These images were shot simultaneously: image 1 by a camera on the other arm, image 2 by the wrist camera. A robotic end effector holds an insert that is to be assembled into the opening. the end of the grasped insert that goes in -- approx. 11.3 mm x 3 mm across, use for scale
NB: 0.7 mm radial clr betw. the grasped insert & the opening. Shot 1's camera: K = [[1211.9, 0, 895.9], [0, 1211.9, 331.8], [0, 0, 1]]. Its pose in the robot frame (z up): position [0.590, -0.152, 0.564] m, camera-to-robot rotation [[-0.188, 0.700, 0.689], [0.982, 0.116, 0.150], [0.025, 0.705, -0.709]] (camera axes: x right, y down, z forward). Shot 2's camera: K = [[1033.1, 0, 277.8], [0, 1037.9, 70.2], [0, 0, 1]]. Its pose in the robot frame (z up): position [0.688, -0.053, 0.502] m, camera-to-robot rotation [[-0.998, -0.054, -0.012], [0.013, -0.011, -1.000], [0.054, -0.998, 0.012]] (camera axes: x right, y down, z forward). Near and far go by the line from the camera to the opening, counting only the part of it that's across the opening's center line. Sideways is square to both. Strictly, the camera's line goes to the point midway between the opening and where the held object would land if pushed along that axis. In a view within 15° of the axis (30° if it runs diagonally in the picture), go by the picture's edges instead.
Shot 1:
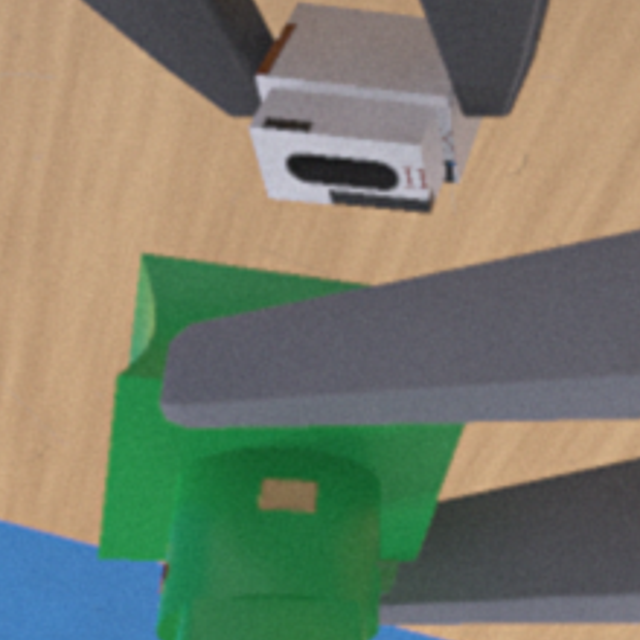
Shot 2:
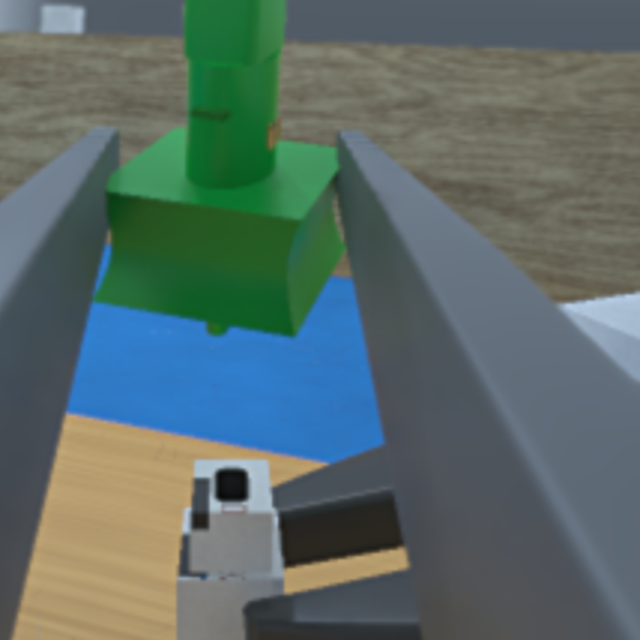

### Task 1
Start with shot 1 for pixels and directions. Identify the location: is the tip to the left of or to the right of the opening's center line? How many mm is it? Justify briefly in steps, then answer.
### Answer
Tip at (295, 321), opening at (342, 172)
Gap along the axis ≈ 23.4 mm
Pushed straight in, it lands at (358, 181)
Its miss has a component of 17.5 px to the right
Scale that way ≈ 9.17 px/mm
Offset = 17.5 / 9.17 = 1.9 mm
Answer: right, 1.9 mm

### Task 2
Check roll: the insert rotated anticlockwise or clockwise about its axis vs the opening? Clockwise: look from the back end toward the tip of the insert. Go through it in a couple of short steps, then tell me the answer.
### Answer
Across its tip, its midline runs from (240, 315) to (348, 328)
Matched to the opening, that would run from (241, 326) to (348, 317)
So it's rolled about 18° clockwise
Answer: clockwise

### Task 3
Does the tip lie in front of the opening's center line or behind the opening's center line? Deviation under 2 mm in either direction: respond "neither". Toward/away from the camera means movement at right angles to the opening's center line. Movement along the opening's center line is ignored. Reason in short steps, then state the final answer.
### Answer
Shot 1: tip at (295, 321), opening at (342, 172)
Shot 2: tip at (226, 318), opening at (231, 484)
Let g be the gap along the axis, d the offset away from shot 1's camera, and s the offset to the right in shot 1
s ≈ 1.9 mm
In shot 1 it looks 16.7 mm out along the axis: 0.7 g + 0.71 d - 0.01 s = 16.7
In shot 2 it looks -1.2 mm across the axis (right is positive): -0.91 d - 0.42 s = -1.2
Solving: g = 23.4 mm, d = 0.4 mm
Answer: neither

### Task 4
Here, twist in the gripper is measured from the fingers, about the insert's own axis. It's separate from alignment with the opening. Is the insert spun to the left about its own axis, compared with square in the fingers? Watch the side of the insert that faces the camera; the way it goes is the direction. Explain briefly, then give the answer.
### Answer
Across its tip, its midline runs from (240, 315) to (348, 328)
Square in the fingers, that would run from (241, 326) to (348, 317)
So it's rolled about 18° to the right
Answer: no

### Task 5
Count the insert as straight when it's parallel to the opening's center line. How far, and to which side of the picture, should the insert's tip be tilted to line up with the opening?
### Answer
13° to the right

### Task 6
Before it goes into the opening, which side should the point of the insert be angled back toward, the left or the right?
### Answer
It should be angled back toward the right.
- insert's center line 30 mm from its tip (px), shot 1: (277, 556)
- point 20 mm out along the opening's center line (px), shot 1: (288, 290)
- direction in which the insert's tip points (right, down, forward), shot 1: [-0.26, -0.72, 0.64]
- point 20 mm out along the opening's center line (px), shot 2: (234, 340)
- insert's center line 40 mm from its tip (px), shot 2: (235, 34)
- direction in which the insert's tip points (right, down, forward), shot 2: [-0.04, 0.97, 0.23]
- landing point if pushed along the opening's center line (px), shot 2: (223, 488)

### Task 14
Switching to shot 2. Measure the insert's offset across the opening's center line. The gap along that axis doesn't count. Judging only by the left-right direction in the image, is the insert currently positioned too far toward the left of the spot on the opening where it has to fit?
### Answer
Yes

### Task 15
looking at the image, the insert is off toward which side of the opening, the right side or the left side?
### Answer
the left side
